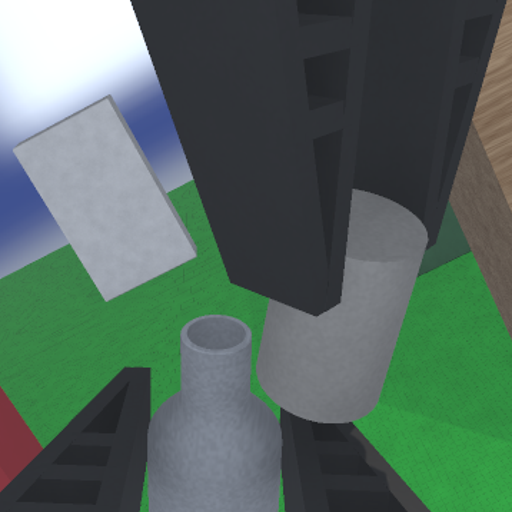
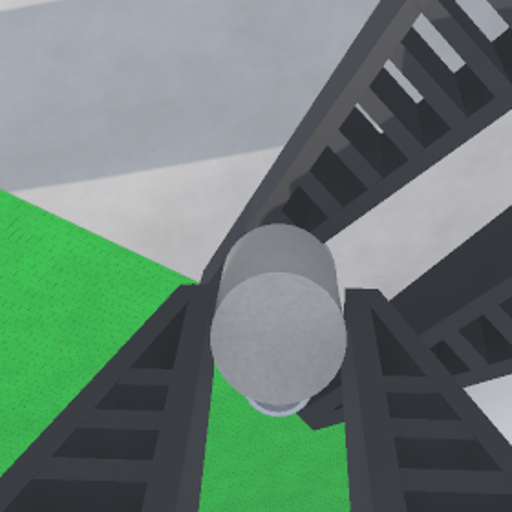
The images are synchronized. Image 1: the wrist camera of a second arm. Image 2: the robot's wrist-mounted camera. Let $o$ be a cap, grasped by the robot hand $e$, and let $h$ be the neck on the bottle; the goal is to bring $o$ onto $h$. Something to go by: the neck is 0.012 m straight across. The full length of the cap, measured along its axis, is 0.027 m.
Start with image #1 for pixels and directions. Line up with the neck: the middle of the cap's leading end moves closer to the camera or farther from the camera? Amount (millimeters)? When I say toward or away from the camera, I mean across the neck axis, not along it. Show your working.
Image #1: leading end at (317, 378), neck at (216, 332)
Image #2: leading end at (278, 278), neck at (277, 386)
Let g be the gap along the axis, d the offset away from image #1's camera, and s the offset to the right in image #1
s ≈ 16.2 mm
In image #1 it looks -6.4 mm out along the axis: 0.84 g + 0.54 d - 0.04 s = -6.4
In image #2 it looks -0.1 mm across the axis (right is positive): -0.78 d - 0.63 s = -0.1
Solving: g = 1.5 mm, d = -13.0 mm
=> 13.0 mm farther
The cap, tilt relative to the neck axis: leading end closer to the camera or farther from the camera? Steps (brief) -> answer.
If it were straight, the cap would be seen about 54° from end-on
It's seen about 49° from end-on
Its tail end leans 54 - 49 = 5° closer to the camera, so its leading end points farther from the camera
=> farther
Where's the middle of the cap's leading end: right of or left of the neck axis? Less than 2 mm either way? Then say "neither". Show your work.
Leading end at (317, 378), neck at (216, 332)
Gap along the axis ≈ 1.6 mm
Pushed straight on, it lands at (316, 386)
Its miss has a component of 102.5 px right
Scale that way ≈ 6.33 px/mm
Offset = 102.5 / 6.33 = 16.2 mm
=> right
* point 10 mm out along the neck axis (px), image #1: (217, 280)
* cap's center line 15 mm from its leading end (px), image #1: (337, 297)
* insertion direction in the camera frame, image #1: [-0.01, 0.92, 0.39]
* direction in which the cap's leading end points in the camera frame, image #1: [-0.12, 0.87, 0.49]
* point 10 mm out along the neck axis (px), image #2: (277, 420)
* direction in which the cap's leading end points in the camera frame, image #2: [0.02, -0.08, 1.00]
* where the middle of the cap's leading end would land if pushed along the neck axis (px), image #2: (278, 274)
